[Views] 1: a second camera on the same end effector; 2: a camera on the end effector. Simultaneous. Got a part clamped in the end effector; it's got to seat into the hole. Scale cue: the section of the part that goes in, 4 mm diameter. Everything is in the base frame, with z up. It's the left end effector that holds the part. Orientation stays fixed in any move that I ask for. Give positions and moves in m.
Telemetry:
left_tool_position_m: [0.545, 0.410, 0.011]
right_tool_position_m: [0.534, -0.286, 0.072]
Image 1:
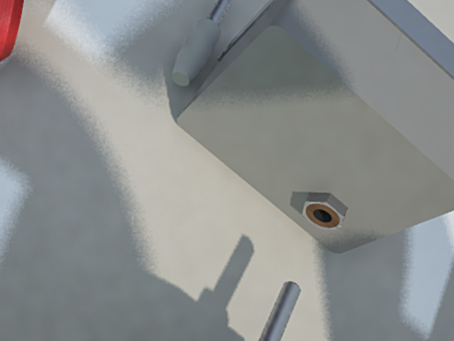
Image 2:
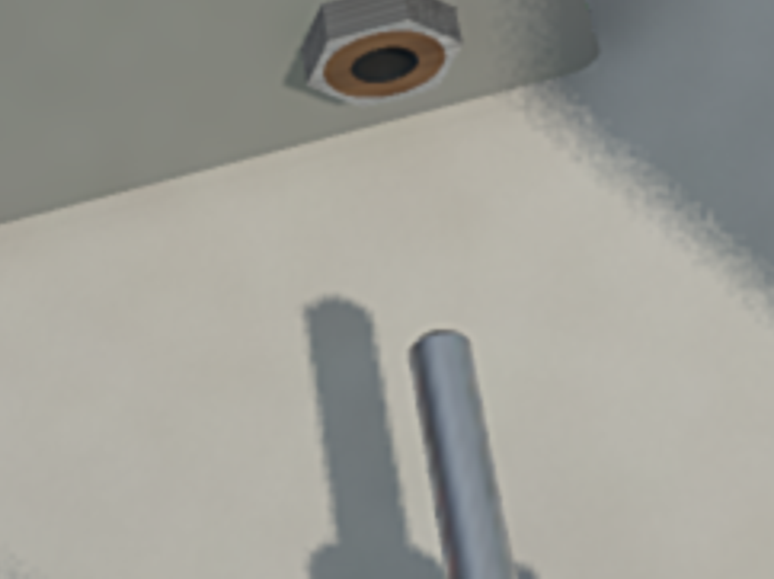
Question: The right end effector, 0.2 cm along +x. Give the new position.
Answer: [0.536, -0.286, 0.072]
